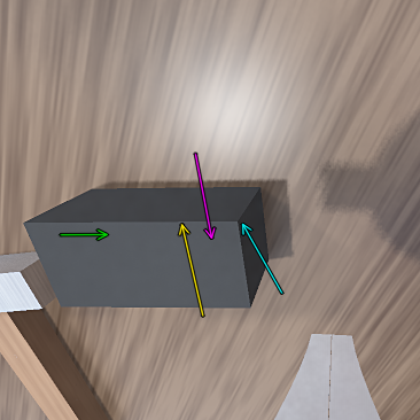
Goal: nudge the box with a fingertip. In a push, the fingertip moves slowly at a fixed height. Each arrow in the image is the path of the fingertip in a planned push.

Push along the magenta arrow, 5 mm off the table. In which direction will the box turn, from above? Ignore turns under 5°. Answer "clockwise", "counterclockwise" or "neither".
clockwise
